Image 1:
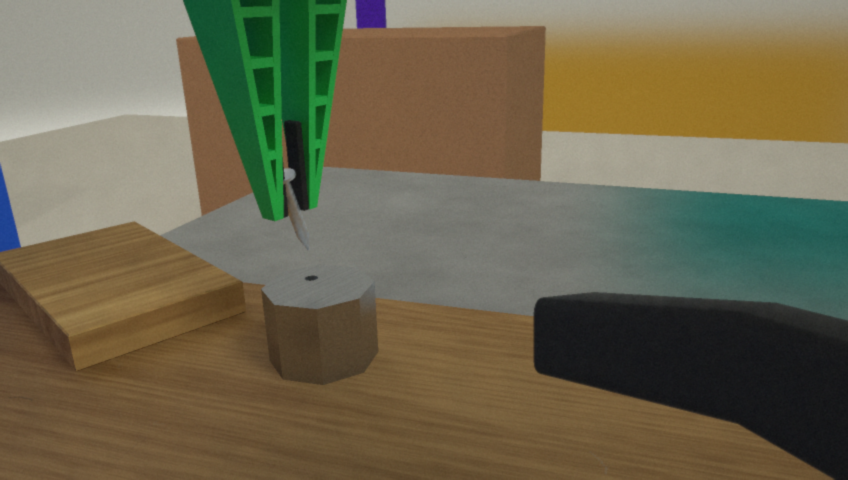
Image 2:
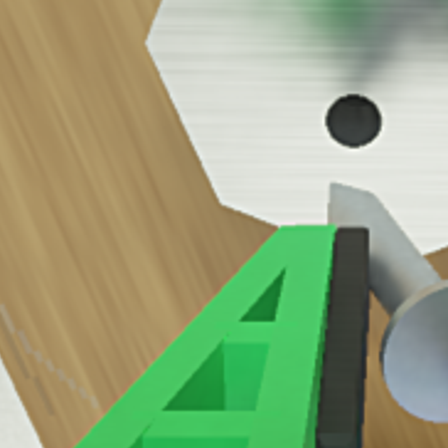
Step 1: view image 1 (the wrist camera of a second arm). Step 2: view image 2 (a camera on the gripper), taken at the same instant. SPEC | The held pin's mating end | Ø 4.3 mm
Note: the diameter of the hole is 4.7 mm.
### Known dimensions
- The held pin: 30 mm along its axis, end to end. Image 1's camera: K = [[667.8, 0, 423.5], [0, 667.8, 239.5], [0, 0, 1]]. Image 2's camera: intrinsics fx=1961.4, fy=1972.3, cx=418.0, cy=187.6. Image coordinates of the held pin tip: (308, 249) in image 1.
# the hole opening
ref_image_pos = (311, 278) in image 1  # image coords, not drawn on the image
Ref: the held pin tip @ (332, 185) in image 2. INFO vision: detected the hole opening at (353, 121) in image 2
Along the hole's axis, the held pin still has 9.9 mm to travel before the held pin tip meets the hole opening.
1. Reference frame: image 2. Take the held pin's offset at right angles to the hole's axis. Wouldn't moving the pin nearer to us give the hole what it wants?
Yes

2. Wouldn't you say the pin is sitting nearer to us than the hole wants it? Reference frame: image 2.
No

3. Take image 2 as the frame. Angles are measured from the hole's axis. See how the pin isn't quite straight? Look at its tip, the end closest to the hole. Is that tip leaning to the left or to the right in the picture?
Left
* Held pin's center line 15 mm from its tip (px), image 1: (295, 214)
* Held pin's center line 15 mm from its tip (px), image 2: (388, 261)
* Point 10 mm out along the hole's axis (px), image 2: (349, 165)
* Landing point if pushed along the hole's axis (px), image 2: (337, 140)
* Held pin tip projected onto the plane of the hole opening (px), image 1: (310, 275)
